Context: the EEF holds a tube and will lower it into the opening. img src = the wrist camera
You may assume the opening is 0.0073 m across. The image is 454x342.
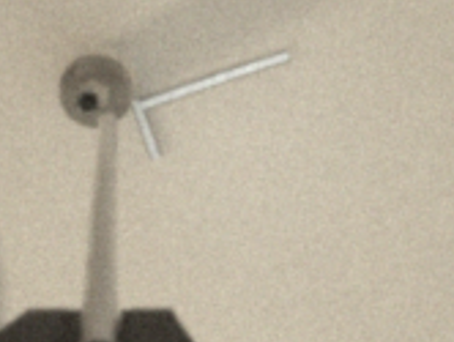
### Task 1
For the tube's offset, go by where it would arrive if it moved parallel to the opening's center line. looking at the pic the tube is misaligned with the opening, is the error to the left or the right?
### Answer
to the right

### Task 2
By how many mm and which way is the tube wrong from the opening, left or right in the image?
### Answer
9.9 mm right

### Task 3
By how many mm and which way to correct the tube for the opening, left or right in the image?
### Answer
9.9 mm left

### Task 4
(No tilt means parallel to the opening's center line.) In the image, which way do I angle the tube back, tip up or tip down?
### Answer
Tip down

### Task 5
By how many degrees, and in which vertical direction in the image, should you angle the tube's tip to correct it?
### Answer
5° down

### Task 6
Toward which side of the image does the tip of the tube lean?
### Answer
Left

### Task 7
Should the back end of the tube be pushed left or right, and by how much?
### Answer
Left, 2°

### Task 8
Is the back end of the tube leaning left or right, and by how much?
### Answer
Right, 2°
